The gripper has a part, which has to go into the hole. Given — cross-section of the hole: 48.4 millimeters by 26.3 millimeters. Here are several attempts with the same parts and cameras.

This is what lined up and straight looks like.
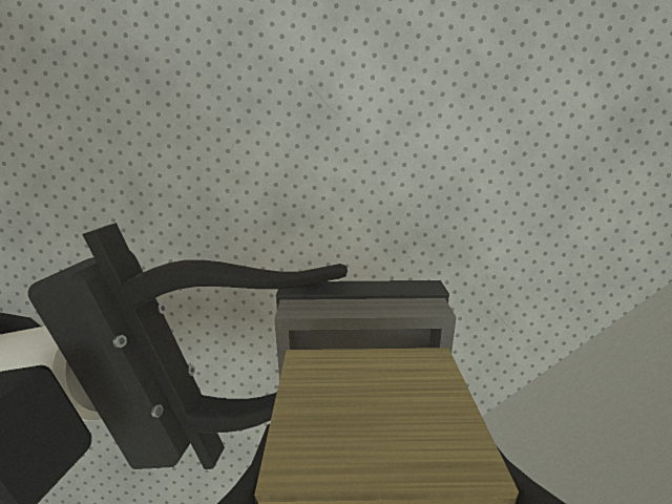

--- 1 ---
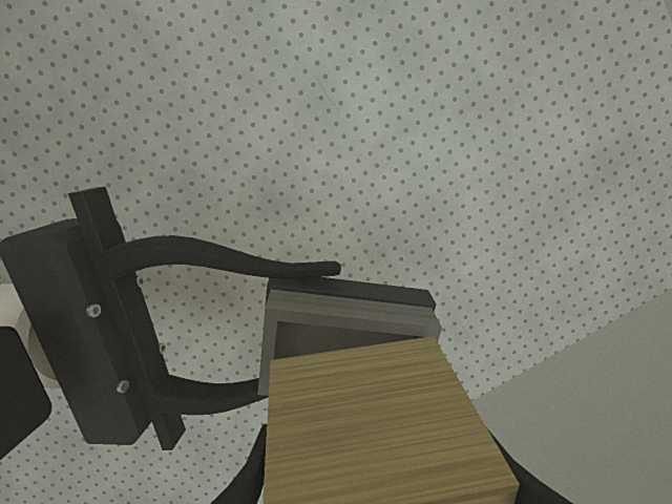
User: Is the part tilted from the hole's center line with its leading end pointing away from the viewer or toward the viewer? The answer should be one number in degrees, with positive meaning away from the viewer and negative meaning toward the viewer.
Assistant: -4.7
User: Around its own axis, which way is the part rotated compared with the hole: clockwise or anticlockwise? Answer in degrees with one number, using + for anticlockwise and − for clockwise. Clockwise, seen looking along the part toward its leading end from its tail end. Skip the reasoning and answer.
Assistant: 12.7
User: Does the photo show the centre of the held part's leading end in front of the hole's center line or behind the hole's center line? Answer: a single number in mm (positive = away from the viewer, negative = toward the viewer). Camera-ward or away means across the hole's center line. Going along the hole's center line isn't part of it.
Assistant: -2.2
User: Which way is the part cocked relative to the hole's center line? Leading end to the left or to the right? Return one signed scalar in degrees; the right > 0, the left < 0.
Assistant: -5.6
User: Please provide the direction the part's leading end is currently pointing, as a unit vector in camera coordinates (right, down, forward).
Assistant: [-0.14, -0.44, 0.89]
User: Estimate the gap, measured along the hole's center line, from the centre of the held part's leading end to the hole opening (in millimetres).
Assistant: 10.3 mm
